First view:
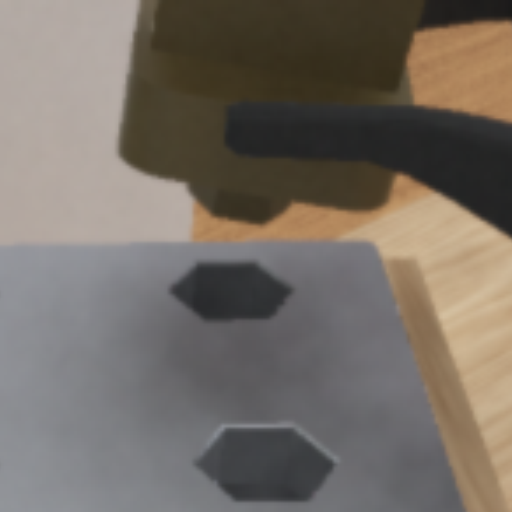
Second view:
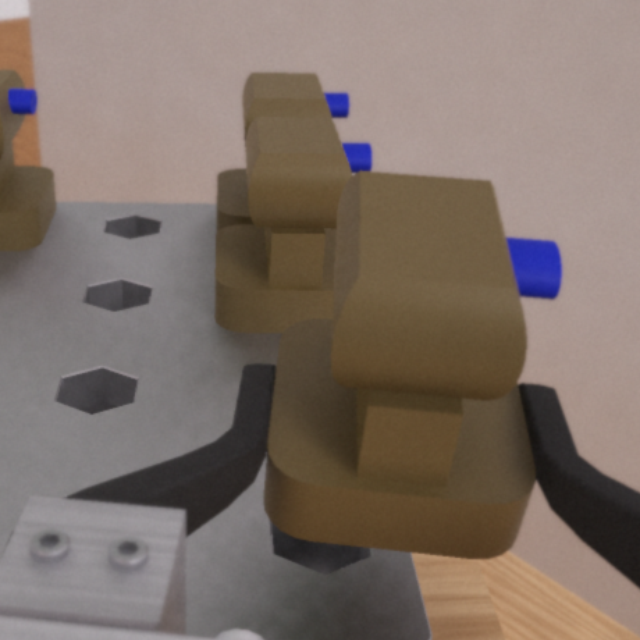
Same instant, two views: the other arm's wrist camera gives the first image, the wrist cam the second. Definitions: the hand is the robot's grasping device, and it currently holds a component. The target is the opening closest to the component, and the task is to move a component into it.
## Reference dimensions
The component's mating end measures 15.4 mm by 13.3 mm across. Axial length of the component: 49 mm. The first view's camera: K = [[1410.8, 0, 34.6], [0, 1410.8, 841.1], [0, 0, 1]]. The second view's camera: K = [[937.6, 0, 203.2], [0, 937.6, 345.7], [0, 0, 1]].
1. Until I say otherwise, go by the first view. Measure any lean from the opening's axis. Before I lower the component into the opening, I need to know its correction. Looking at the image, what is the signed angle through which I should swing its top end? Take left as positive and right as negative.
8°
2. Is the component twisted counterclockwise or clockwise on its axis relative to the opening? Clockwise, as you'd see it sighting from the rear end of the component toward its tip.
Clockwise
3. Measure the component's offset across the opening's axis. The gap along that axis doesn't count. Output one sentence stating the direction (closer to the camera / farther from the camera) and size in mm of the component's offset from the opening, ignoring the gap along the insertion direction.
The component is 8.7 mm farther from the camera.
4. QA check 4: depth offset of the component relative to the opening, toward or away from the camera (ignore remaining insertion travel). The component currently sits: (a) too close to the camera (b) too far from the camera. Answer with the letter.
b
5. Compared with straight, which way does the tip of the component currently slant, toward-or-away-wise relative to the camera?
Toward the camera
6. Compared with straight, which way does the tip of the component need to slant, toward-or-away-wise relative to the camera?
Away from the camera
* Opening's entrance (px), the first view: [231, 289]
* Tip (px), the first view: [237, 201]
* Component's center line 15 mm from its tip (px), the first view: [263, 93]
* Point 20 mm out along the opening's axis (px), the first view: [246, 150]
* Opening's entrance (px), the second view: [320, 534]
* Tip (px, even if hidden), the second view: [379, 496]
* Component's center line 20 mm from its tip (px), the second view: [397, 400]
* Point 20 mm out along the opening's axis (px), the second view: [329, 433]
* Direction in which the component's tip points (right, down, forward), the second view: [-0.02, 0.79, 0.61]
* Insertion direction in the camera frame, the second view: [-0.01, 0.87, 0.50]
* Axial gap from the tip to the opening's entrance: 8.7 mm
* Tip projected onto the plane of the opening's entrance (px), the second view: [374, 539]
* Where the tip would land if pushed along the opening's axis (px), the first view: [231, 259]
